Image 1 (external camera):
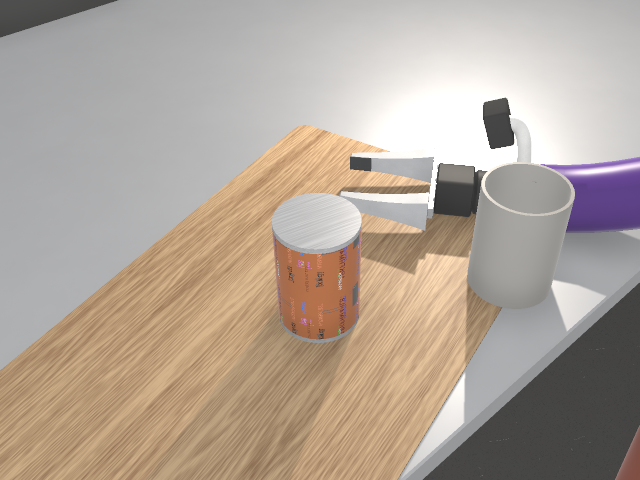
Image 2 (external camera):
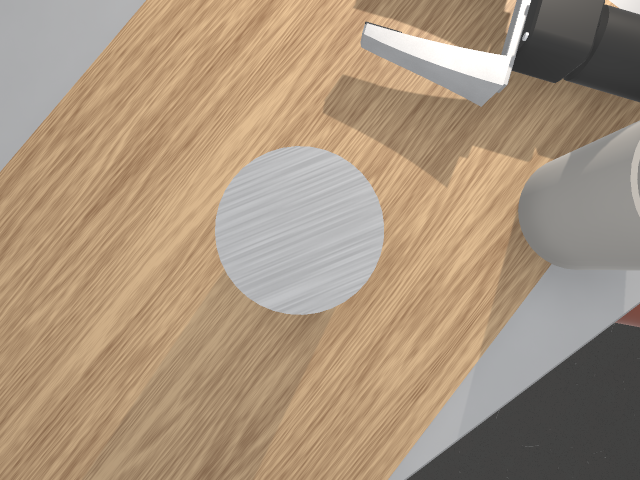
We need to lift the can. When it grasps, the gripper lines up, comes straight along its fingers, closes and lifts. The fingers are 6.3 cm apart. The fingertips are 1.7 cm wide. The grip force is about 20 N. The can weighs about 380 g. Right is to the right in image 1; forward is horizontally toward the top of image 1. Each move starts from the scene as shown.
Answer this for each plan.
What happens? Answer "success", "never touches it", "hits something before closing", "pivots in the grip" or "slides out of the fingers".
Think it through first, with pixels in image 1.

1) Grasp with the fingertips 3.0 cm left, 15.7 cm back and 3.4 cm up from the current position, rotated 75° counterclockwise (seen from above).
Open fingertips: (285, 242) and (349, 262)
Their height above the table: 6.1 cm
Way in: a finger hits the can at (356, 260).
Answer: hits something before closing

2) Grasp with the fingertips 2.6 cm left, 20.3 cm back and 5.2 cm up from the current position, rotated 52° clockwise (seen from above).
Open fingertips: (285, 286) and (353, 261)
Their height above the table: 7.8 cm
Way in: a finger hits the can at (355, 255).
Answer: hits something before closing
